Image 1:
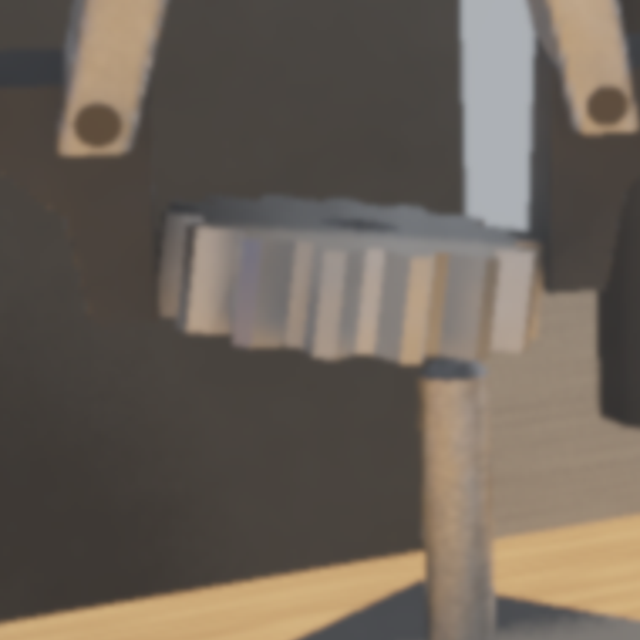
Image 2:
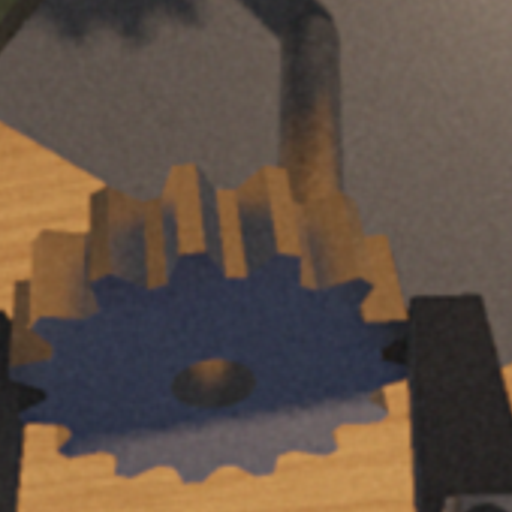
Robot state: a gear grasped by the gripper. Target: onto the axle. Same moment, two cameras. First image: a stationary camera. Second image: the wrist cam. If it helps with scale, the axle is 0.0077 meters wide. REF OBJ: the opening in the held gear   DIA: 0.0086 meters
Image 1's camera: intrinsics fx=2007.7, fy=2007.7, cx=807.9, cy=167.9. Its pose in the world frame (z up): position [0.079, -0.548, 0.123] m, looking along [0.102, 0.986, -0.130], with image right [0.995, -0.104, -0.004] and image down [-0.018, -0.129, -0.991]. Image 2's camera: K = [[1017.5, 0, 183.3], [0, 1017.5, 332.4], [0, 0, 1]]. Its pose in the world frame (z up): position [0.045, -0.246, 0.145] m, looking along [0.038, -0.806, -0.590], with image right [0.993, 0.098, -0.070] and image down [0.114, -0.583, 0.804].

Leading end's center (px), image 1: (348, 321)
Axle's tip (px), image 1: (453, 359)
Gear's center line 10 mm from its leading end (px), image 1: (358, 230)
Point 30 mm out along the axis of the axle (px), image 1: (445, 88)
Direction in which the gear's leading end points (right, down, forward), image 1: [-0.12, 0.99, 0.09]
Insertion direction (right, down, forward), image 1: [0.00, 0.99, 0.13]
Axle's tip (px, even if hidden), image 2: (311, 260)
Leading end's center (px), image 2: (205, 302)
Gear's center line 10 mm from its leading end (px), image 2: (213, 380)
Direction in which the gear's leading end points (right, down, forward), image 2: [-0.06, -0.80, 0.60]
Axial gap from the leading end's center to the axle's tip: 5.1 mm
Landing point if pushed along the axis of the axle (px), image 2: (208, 266)
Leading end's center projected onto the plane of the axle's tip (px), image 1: (350, 367)

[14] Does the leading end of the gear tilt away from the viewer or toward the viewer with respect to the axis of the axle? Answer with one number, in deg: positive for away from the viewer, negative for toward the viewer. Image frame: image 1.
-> -1

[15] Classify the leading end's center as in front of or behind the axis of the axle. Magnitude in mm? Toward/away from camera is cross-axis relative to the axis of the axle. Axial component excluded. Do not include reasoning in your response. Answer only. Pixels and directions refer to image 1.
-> 1.9 mm in front

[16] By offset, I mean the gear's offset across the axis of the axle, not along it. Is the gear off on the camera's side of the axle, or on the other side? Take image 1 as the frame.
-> the camera's side

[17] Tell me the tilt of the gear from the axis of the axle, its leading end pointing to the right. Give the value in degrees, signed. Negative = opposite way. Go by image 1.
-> -8

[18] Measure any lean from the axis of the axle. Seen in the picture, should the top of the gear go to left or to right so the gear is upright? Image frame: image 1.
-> left
